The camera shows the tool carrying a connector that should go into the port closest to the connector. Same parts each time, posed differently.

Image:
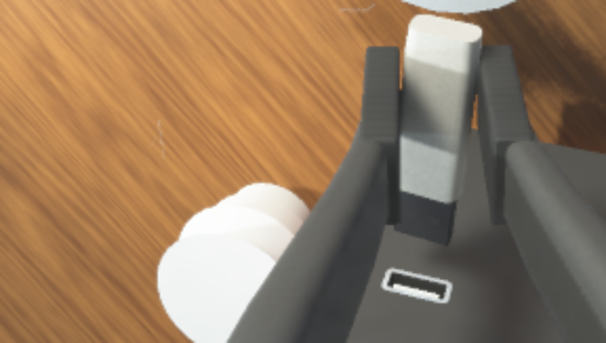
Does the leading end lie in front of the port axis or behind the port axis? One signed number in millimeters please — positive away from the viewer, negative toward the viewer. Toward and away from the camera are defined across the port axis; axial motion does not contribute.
3
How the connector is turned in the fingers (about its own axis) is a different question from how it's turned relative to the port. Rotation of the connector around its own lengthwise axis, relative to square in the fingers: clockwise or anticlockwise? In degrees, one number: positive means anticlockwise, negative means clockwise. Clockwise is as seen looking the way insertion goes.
-18
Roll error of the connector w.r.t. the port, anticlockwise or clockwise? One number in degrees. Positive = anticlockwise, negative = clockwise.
-5
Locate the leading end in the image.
x=422, y=232

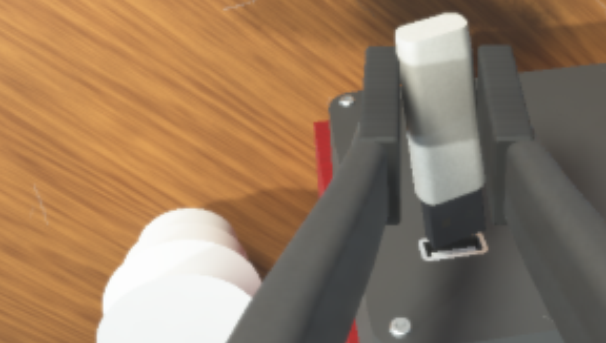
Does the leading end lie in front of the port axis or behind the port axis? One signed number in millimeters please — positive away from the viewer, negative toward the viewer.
-2
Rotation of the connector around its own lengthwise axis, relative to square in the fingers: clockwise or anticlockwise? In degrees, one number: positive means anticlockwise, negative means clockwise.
22
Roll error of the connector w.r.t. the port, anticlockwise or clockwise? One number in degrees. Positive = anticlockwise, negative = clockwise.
11
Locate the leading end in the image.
x=455, y=233

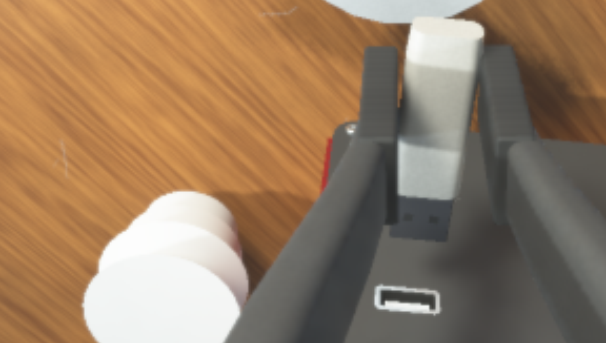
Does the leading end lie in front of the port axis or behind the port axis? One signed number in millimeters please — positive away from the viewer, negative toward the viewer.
0
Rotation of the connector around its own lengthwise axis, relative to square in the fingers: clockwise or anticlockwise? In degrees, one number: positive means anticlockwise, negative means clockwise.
0
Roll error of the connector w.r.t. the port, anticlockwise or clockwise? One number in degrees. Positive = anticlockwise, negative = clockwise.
0
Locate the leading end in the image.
x=417, y=232
